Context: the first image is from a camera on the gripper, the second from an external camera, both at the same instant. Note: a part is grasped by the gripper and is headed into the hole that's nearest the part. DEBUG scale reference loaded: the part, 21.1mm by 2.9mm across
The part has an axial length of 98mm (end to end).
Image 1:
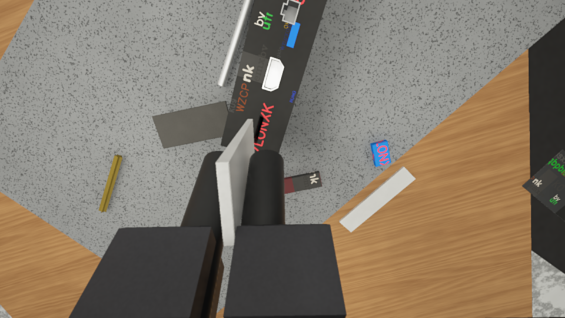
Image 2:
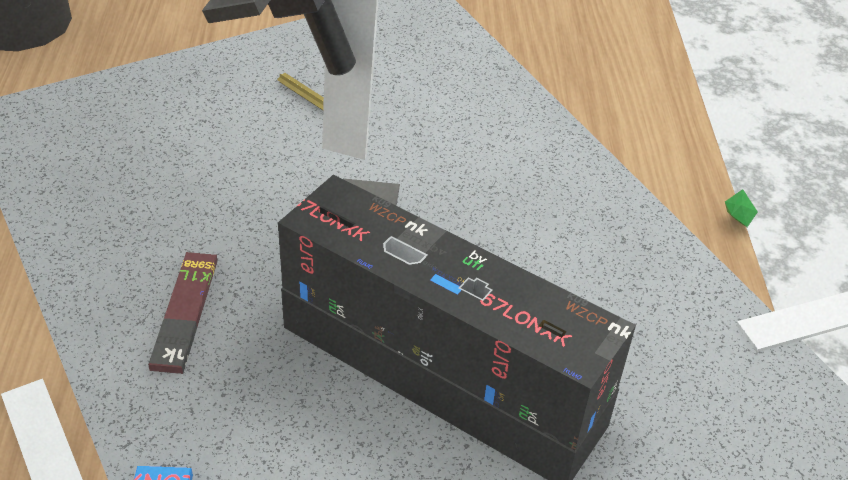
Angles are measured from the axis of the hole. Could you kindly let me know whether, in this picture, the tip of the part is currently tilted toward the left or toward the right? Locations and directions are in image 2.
The tip is tilted toward the left.
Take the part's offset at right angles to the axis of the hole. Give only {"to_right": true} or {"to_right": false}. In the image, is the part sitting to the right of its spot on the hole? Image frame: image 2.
{"to_right": true}
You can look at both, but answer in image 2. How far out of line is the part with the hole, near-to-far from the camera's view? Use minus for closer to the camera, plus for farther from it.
-1.7 mm
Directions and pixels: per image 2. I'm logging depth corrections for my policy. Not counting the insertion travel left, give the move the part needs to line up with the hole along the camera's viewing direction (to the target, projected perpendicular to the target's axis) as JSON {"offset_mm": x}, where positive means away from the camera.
{"offset_mm": 1.7}
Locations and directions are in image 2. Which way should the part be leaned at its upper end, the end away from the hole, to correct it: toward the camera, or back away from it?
Back away from it
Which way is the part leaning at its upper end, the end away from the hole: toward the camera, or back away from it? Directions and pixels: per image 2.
Toward the camera
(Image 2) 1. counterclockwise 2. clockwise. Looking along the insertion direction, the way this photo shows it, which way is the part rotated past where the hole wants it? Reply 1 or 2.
1
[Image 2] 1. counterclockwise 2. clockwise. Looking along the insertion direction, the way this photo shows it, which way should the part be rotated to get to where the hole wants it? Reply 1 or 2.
2
